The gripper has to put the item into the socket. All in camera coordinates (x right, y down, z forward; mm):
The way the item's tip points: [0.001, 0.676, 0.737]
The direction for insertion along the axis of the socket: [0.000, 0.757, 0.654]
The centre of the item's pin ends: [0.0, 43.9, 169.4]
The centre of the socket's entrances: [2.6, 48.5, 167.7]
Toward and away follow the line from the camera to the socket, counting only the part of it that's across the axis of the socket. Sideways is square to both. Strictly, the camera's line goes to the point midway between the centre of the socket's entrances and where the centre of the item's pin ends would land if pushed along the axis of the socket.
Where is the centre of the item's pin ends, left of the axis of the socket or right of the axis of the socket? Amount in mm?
3 mm left
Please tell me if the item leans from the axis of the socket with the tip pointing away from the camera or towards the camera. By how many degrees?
7 degrees away
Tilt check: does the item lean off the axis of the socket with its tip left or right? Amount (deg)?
0 degrees
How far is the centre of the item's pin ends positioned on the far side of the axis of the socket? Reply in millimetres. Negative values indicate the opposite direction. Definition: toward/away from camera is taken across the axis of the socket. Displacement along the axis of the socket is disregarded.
4
